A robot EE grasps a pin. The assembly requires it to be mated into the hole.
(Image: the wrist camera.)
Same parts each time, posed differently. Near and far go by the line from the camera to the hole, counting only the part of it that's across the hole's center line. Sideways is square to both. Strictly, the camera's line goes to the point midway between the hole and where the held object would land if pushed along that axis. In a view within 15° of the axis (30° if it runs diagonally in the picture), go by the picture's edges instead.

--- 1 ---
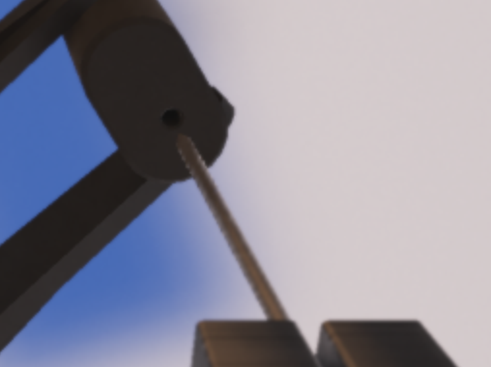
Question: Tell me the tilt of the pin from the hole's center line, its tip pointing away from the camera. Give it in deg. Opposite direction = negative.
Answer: 0

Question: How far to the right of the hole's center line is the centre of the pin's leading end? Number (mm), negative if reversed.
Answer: 0
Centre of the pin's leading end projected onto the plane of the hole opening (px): [170, 119]

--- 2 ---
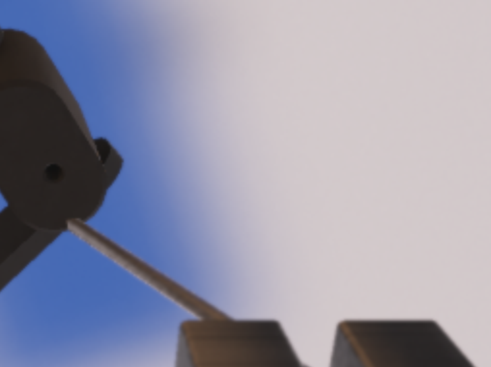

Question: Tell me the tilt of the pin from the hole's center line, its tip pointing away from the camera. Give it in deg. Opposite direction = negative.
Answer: +7

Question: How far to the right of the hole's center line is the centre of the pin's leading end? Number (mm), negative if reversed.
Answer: 0

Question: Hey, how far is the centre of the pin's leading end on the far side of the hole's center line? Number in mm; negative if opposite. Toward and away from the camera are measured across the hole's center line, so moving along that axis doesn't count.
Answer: 0
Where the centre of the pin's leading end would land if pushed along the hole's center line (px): [53, 173]

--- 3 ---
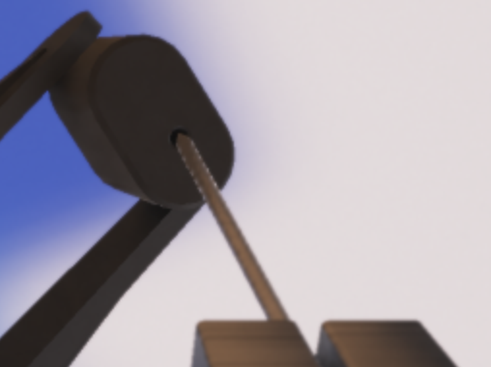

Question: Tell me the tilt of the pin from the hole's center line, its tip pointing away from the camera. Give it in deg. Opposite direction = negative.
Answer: +2

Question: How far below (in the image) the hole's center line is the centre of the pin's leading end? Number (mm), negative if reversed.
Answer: 0

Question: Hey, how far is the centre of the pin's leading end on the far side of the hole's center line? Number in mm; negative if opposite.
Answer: -2
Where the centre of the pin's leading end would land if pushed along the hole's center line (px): [164, 131]

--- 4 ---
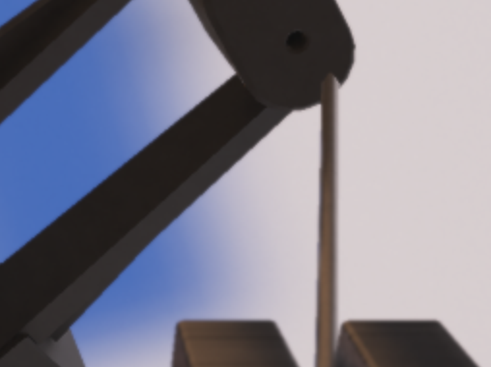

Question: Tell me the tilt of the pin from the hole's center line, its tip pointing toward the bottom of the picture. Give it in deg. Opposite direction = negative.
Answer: -10

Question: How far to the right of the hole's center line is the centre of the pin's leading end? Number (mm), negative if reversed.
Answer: +3

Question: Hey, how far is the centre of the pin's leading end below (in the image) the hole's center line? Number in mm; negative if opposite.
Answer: +2
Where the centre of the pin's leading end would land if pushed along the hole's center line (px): [315, 57]

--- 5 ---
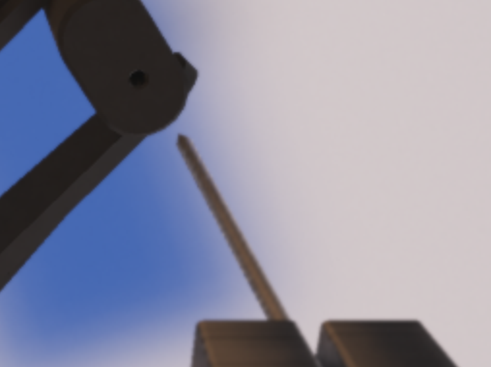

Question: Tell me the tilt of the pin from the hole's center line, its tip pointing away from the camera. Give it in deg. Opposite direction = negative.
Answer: 0

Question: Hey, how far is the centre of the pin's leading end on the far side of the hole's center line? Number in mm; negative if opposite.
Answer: -3
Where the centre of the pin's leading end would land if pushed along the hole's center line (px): [137, 57]

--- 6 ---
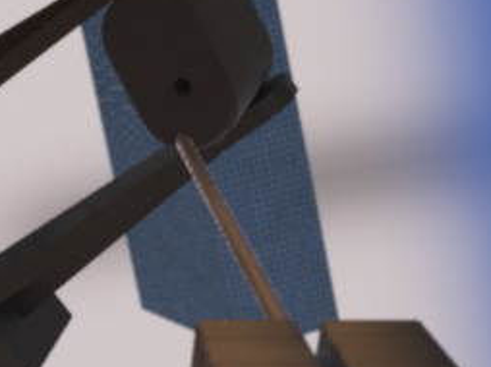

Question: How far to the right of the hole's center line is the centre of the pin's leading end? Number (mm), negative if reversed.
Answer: +4
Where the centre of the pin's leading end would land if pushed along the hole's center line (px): [212, 92]

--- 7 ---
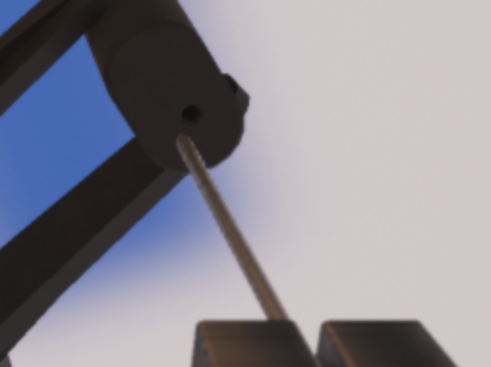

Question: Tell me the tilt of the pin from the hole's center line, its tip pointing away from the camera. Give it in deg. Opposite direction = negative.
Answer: +3

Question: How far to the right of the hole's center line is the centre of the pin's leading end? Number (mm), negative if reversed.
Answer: -2

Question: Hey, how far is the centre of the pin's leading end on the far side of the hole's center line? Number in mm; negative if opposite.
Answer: -5
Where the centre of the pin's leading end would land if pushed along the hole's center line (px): [159, 94]
